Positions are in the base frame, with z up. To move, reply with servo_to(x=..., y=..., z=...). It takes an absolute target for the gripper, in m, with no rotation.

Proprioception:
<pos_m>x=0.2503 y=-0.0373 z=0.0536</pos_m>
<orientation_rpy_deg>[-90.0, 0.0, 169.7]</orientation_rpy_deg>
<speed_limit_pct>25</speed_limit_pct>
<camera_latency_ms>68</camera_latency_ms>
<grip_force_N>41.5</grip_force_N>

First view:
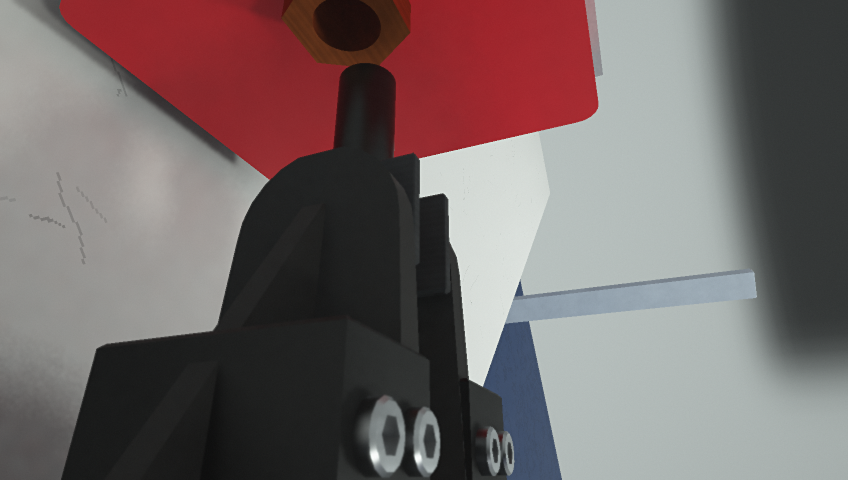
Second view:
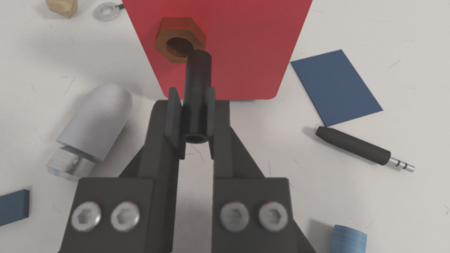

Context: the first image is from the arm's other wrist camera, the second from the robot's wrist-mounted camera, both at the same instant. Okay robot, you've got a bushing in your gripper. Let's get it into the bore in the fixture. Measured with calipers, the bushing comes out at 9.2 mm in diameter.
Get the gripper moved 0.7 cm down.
servo_to(x=0.2503, y=-0.0373, z=0.0466)
